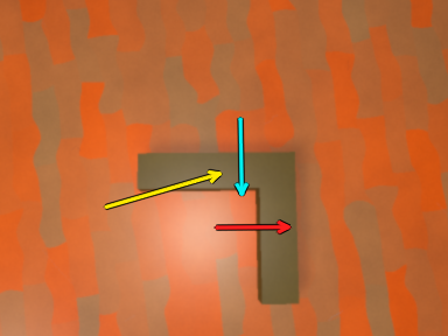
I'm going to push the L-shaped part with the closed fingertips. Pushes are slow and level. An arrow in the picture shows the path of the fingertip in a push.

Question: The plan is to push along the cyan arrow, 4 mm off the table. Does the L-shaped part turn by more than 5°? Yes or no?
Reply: No
